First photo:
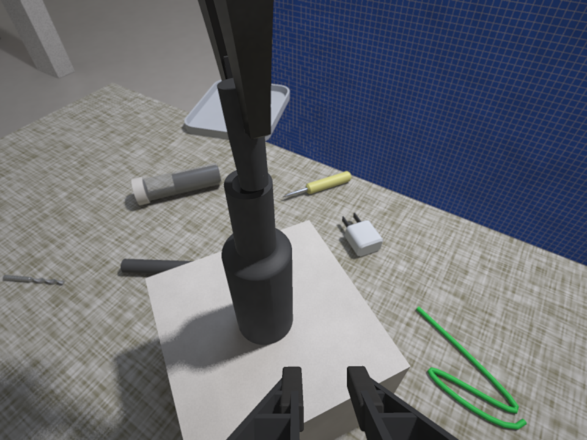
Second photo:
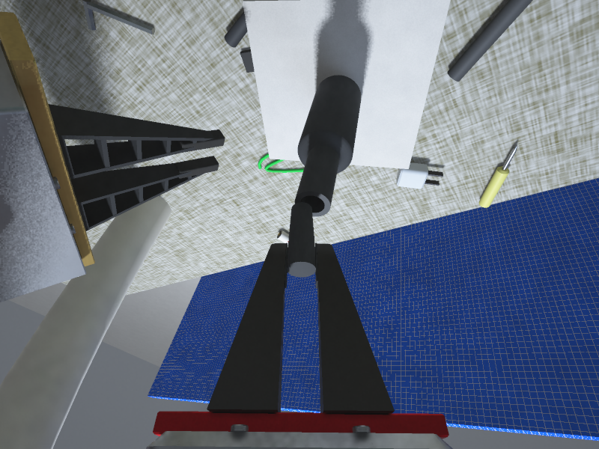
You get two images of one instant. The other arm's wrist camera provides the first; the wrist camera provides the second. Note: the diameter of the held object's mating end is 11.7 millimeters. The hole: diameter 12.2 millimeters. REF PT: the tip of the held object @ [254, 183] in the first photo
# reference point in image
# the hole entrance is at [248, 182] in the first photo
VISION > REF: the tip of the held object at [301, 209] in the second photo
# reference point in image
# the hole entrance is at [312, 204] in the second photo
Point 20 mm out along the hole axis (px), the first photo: [242, 136]
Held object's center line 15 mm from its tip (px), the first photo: [248, 144]
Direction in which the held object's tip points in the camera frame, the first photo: [0.09, 0.79, 0.61]
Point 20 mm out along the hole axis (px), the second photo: [304, 236]
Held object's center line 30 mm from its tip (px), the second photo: [301, 260]
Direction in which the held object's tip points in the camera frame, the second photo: [0.01, -0.77, 0.64]
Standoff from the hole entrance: 3 mm
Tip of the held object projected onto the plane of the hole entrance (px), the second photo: [302, 204]
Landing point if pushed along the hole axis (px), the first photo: [255, 190]
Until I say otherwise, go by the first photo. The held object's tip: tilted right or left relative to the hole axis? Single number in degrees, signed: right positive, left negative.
3
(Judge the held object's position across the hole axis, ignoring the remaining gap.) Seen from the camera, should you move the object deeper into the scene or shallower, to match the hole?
Deeper
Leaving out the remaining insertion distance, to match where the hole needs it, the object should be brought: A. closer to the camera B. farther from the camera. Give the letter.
B
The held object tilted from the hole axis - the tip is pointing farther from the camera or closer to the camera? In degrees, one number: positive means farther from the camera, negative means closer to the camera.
-11
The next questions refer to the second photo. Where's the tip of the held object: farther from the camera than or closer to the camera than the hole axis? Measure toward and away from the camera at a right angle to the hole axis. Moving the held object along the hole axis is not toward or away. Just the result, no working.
Farther
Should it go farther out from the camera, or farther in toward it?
Farther in toward the camera, 2 mm.
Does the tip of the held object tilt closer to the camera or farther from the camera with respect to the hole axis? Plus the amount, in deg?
Farther, 2 degrees
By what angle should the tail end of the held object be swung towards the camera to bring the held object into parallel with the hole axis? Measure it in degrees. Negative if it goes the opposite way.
-2
